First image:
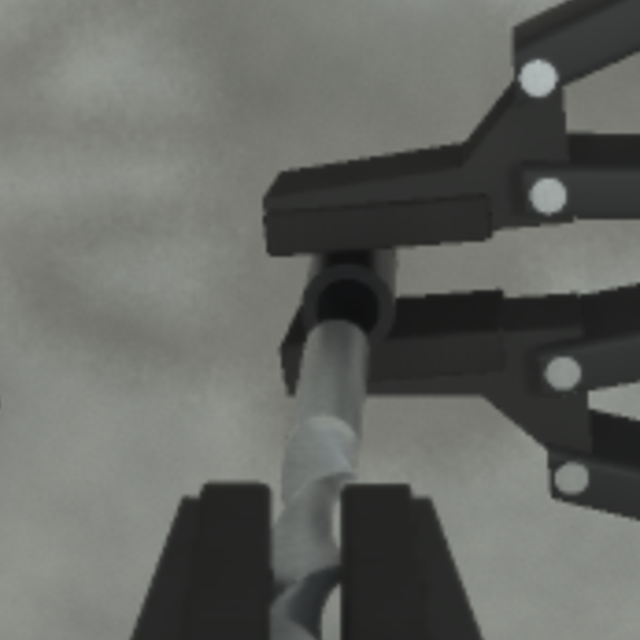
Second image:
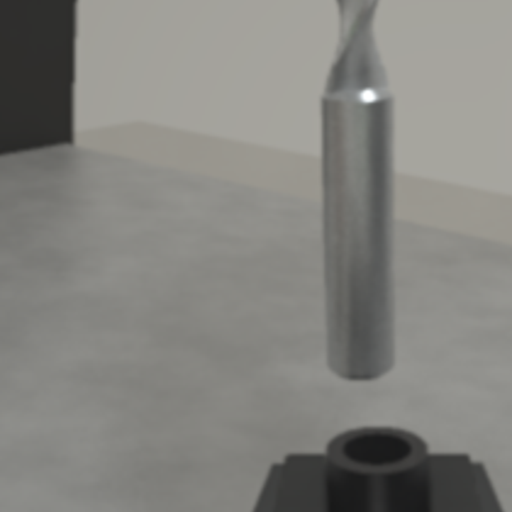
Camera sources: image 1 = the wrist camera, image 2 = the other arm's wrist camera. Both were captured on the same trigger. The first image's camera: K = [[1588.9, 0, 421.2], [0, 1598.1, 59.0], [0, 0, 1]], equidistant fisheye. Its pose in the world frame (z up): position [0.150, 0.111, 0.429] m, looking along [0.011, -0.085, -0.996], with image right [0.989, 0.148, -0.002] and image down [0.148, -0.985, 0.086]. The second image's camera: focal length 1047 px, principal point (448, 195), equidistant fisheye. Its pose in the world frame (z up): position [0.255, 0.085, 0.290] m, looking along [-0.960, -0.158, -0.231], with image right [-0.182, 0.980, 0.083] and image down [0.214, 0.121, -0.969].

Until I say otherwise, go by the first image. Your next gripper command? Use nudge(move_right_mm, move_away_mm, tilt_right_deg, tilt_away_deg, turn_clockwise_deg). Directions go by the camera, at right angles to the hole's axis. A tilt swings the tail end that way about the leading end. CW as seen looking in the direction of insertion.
nudge(0.7, -1.9, 0, 0, 0)
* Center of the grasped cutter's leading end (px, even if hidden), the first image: (337, 348)
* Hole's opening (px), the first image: (347, 309)
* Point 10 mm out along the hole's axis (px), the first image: (344, 334)
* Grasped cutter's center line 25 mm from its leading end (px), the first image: (326, 426)
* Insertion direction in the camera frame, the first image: [-0.01, -0.15, 0.99]
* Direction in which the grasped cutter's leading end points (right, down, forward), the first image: [0.00, -0.16, 0.99]
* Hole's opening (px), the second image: (377, 448)
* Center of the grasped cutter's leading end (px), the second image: (361, 369)
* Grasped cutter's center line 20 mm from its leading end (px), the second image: (358, 201)
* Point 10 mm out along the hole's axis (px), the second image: (376, 371)
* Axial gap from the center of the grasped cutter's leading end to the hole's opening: 9.7 mm
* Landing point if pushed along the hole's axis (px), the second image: (362, 444)
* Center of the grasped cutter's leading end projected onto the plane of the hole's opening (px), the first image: (340, 323)

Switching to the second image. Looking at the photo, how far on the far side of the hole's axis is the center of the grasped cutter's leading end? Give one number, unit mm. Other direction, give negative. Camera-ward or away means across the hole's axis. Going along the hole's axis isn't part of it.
1.1
